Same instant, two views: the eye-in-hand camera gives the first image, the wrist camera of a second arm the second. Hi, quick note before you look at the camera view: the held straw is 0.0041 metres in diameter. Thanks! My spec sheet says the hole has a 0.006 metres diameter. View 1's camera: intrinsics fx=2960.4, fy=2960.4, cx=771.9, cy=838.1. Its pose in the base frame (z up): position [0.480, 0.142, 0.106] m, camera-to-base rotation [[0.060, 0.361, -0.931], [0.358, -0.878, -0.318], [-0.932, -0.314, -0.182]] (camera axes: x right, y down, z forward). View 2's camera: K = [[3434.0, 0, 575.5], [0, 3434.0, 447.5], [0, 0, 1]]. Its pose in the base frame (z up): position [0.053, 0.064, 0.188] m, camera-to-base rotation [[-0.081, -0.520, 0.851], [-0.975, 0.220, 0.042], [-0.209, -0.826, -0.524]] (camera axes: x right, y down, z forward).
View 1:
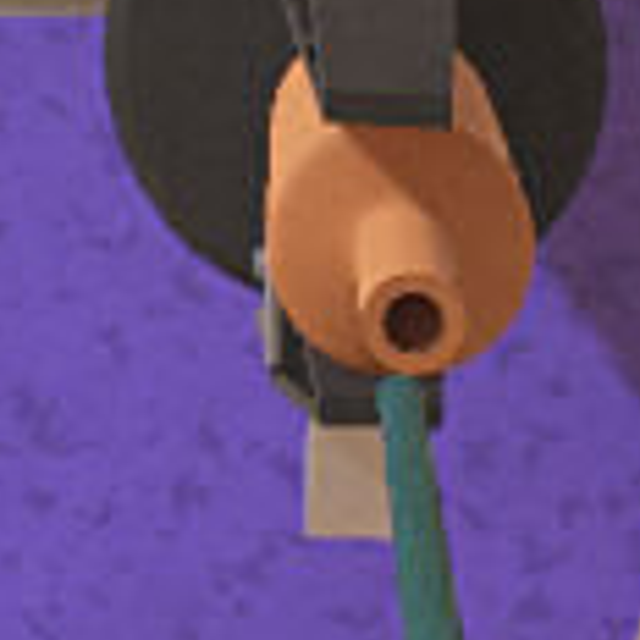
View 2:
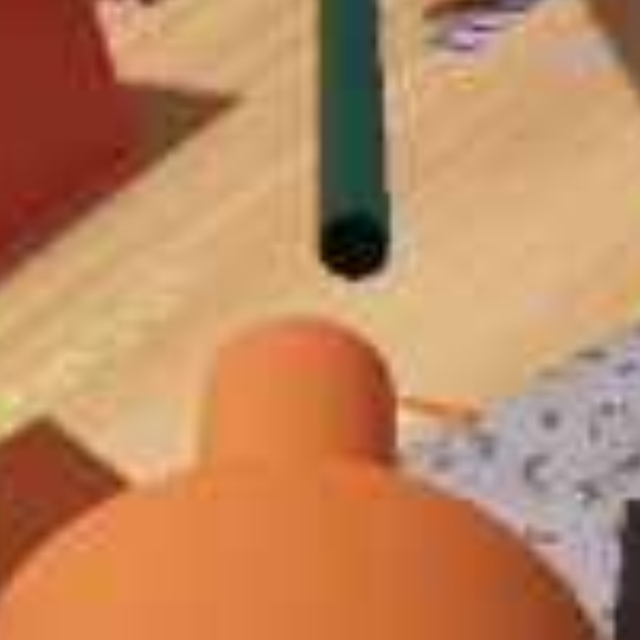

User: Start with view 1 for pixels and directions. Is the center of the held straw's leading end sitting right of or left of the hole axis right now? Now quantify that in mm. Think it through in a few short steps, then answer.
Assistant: Tip at (400, 395), hole at (413, 323)
Gap along the axis ≈ 16.6 mm
Pushed straight in, it lands at (394, 351)
Its miss has a component of 20.4 px left
Scale that way ≈ 10.7 px/mm
Offset = 20.4 / 10.7 = 1.9 mm
Answer: 1.9 mm left

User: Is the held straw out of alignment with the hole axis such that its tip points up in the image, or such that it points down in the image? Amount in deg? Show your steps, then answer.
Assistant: Tip at (400, 395)
50 mm back along its center line: (423, 562)
If it were straight, that would be at (423, 567)
The difference has a component of 4.6 px up in the image
At about 12.98 px/mm, that's 4.6 / 12.98 = 0.4 mm
Its back end leans asin(0.4 / 50) = 0° that way
Answer: 0°

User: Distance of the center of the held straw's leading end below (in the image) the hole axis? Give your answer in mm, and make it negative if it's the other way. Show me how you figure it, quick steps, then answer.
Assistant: Tip at (400, 395), hole at (413, 323)
Gap along the axis ≈ 16.6 mm
Pushed straight in, it lands at (394, 351)
Its miss has a component of 26.9 px down in the image
Scale that way ≈ 10.49 px/mm
Offset = 26.9 / 10.49 = 2.6 mm
Answer: 2.6

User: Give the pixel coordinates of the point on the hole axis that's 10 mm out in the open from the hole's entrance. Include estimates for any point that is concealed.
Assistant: (417, 348)

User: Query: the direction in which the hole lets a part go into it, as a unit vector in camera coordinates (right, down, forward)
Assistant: [-0.15, -0.39, 0.91]

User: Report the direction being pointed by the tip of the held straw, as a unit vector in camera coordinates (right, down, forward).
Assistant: [-0.15, -0.38, 0.91]

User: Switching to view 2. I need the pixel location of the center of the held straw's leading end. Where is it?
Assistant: (354, 246)

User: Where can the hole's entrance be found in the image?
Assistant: (299, 403)

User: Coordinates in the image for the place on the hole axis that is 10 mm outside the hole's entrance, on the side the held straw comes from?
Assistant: (301, 322)

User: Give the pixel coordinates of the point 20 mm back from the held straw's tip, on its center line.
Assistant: (350, 116)

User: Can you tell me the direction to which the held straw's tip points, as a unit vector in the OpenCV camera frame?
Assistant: [0.07, 0.44, -0.90]

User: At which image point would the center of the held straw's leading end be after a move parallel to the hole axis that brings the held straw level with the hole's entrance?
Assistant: (355, 375)

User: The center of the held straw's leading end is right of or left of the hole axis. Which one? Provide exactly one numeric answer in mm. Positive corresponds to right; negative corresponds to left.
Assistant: 2.8

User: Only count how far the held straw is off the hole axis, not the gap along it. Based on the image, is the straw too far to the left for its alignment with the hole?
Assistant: No
